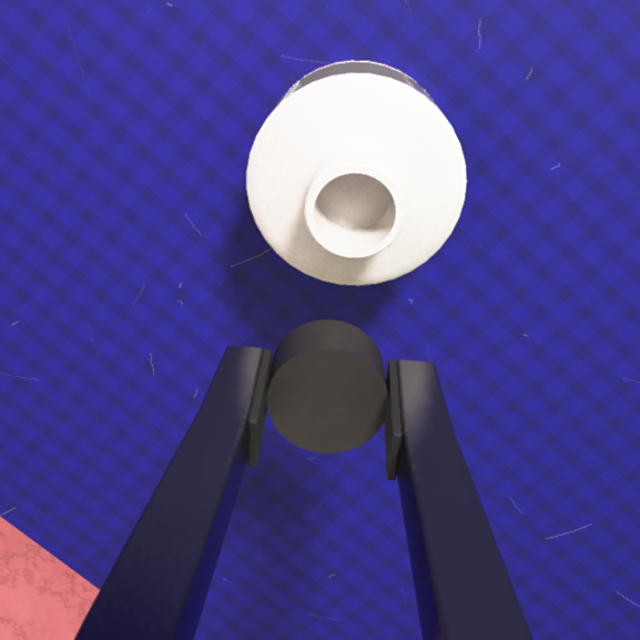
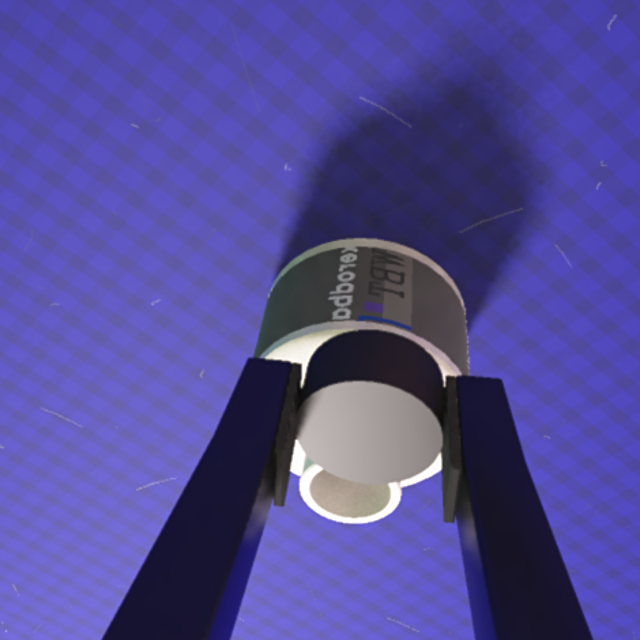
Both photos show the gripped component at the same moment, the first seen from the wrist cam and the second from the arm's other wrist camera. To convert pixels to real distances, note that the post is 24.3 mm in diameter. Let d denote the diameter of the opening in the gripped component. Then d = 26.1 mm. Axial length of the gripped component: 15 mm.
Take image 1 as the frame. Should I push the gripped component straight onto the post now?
Not yet. Swing the gripped component's rear end 2° to the left, pivoting on its leading end. Move the gripped component 0.48 cm to the right and 4.12 cm nearer to the camera. Then push it straight on.
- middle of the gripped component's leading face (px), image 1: (327, 369)
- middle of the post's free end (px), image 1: (354, 212)
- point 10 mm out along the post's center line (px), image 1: (354, 226)
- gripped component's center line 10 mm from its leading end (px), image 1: (327, 391)
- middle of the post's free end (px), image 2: (349, 492)
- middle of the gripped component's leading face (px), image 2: (374, 380)
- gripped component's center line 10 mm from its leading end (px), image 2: (369, 417)
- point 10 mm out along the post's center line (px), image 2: (346, 528)
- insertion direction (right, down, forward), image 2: [0.10, -0.54, 0.84]
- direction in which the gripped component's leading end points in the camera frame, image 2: [0.13, -0.53, 0.83]
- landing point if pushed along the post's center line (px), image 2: (375, 367)
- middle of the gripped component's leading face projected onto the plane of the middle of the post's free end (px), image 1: (328, 361)
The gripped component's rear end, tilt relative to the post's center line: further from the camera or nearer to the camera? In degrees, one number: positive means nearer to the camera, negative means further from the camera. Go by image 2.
0
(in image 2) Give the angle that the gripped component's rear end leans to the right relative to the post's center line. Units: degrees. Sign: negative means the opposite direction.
-2
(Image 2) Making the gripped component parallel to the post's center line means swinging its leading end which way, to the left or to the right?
left
